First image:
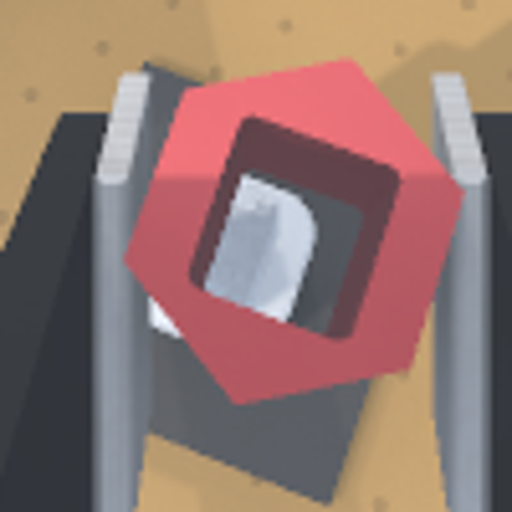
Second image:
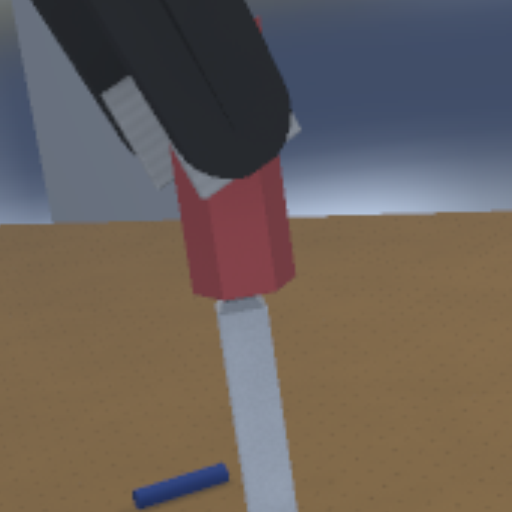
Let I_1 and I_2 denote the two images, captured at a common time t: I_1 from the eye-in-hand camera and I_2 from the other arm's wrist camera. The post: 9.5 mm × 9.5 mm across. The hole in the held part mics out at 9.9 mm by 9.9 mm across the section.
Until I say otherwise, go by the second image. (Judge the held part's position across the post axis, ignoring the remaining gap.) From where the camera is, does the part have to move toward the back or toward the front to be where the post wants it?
back

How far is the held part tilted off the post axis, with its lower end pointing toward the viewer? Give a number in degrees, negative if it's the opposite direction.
-1

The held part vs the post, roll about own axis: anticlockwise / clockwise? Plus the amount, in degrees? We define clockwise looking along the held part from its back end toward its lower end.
Anticlockwise, 1 degree

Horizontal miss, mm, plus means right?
1.3 mm

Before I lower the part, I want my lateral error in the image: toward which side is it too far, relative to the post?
The right.
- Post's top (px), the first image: [204, 236]
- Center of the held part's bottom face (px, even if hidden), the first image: [284, 252]
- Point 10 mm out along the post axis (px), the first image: [201, 230]
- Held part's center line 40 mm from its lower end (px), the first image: [292, 232]
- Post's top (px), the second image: [239, 296]
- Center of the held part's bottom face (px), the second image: [245, 286]
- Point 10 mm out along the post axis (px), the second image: [231, 246]
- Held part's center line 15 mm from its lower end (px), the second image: [233, 208]
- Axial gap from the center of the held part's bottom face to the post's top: 3.4 mm
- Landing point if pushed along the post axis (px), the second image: [247, 303]
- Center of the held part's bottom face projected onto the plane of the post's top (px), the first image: [284, 253]

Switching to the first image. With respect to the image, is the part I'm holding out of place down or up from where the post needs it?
down

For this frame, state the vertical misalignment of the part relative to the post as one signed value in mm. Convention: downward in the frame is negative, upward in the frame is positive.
-1.3 mm
